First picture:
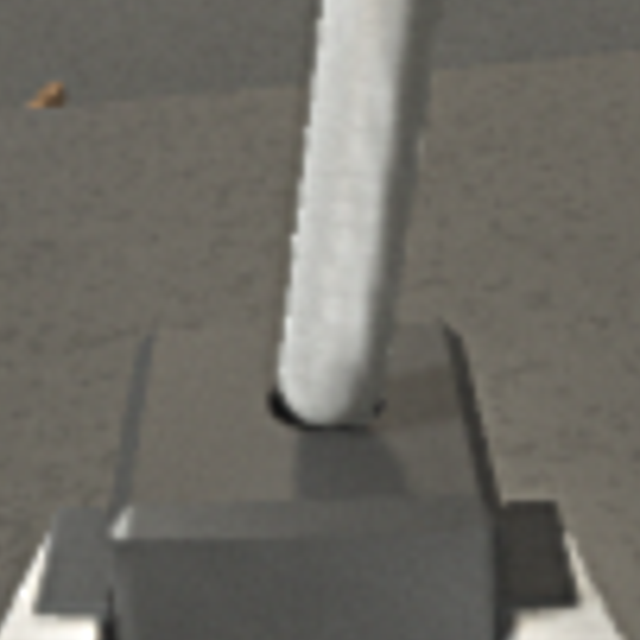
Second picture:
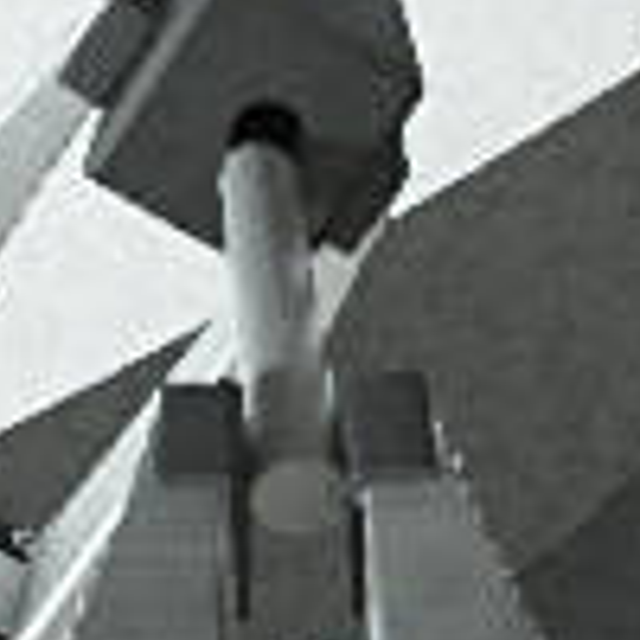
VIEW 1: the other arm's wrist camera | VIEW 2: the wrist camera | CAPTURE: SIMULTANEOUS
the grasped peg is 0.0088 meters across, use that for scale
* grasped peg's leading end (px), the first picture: [327, 417]
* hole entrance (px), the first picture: [325, 400]
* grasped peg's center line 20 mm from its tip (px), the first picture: [356, 205]
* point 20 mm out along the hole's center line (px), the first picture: [321, 185]
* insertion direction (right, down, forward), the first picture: [0.02, 0.97, 0.25]
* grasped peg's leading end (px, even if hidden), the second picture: [256, 162]
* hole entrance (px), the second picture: [269, 139]
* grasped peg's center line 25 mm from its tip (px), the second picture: [270, 274]
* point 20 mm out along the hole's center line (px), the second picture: [268, 206]
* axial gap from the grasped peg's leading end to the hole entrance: 0.3 mm
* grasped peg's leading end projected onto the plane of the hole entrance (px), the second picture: [256, 161]
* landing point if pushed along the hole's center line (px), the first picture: [327, 419]

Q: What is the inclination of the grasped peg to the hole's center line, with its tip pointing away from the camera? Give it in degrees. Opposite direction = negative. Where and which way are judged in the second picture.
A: -7

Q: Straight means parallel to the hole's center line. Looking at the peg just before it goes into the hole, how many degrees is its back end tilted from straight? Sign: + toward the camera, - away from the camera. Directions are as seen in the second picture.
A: -7°

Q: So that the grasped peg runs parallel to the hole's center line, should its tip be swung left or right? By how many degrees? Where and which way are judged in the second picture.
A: right, 5 deg

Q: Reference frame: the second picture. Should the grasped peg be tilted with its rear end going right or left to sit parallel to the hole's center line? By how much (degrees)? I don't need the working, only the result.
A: left, 5 deg

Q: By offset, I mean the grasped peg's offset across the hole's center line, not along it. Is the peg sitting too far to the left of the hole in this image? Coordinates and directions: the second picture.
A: Yes

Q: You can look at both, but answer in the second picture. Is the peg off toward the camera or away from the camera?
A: away from the camera
